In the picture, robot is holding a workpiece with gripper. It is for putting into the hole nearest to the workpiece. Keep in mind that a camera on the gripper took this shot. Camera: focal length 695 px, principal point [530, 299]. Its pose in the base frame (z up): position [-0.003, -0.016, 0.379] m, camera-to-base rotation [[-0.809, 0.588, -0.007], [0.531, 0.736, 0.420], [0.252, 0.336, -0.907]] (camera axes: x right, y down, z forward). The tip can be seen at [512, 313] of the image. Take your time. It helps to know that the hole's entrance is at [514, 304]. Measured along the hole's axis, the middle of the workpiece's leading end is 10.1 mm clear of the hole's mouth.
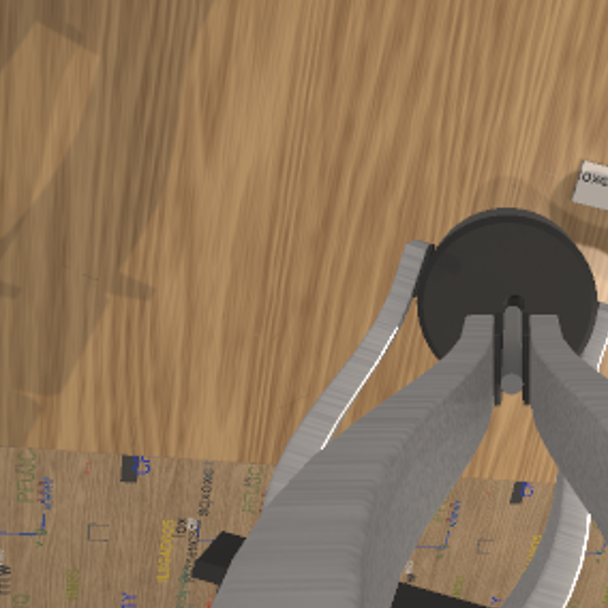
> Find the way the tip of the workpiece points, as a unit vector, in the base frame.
[-0.14, 0.21, -0.97]

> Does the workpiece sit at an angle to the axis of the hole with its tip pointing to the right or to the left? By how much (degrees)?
1° right

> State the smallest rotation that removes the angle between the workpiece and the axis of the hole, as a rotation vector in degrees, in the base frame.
[1, -2, -1]

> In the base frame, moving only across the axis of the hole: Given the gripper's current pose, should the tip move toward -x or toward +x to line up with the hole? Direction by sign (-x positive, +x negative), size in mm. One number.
1

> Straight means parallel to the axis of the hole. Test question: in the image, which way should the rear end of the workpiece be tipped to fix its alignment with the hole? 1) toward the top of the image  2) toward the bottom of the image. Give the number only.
1

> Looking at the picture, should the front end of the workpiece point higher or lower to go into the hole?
lower
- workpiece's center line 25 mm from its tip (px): [512, 340]
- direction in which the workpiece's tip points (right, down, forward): [-0.02, -0.25, 0.97]
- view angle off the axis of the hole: 13°
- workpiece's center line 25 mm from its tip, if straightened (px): [514, 336]
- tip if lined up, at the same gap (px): [515, 311]
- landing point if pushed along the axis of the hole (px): [512, 305]
